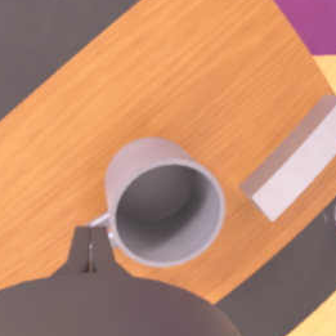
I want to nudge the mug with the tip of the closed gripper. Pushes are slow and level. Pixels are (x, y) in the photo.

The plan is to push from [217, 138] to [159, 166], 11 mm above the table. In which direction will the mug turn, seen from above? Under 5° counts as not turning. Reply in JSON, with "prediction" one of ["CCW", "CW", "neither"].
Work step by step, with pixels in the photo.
In the photo, it goes mostly left.
The center of mass is at [150, 198]. Projected to the push's height, it's at [146, 189].
The push's line passes above the center of mass.
Pushing left, above the center of mass, turns it counterclockwise.
Answer: {"prediction": "CCW"}
